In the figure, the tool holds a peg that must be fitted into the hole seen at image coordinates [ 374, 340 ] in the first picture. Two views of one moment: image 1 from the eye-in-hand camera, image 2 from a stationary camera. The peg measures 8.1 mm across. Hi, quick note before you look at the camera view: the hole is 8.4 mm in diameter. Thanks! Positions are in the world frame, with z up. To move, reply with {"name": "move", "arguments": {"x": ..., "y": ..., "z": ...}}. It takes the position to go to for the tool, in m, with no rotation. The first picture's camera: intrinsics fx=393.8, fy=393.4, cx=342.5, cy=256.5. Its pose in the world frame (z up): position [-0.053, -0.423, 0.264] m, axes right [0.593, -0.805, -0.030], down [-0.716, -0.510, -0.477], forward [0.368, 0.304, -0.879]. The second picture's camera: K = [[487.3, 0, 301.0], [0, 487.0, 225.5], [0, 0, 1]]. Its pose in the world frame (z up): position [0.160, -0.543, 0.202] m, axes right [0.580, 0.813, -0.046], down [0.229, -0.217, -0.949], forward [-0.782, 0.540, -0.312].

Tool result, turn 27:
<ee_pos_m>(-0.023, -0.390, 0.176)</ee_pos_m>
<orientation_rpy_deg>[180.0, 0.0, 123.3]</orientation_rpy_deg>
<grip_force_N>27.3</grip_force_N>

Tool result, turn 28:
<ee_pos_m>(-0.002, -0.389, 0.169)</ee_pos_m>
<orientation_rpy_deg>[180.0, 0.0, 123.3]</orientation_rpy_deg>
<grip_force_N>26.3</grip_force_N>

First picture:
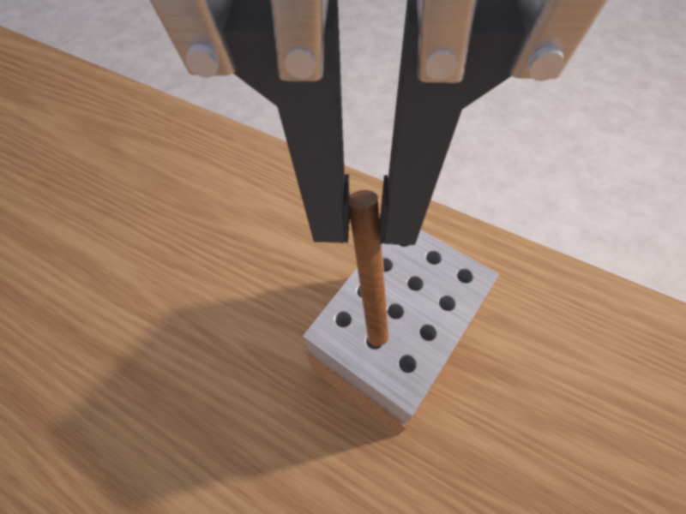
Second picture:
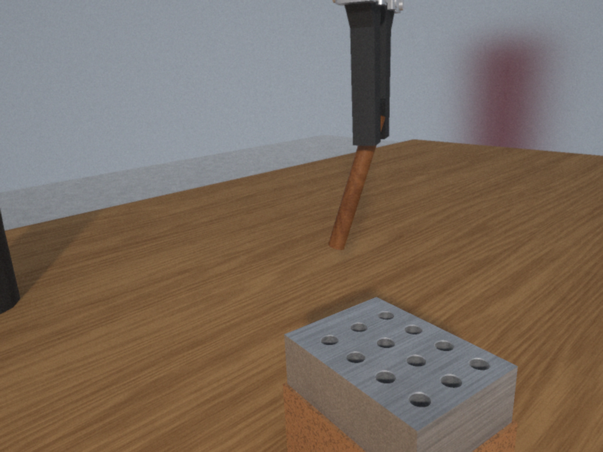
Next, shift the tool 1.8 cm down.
{"name": "move", "arguments": {"x": -0.002, "y": -0.389, "z": 0.151}}
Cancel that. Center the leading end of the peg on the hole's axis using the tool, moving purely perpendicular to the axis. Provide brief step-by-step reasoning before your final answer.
Now at (-0.002, -0.389, 0.169)
Move by (0.009, 0.006, 0.000)
x: -0.002 + 0.009 = 0.007
y: -0.389 + 0.006 = -0.383
z: 0.169 + 0.000 = 0.169
Answer: {"name": "move", "arguments": {"x": 0.007, "y": -0.383, "z": 0.169}}
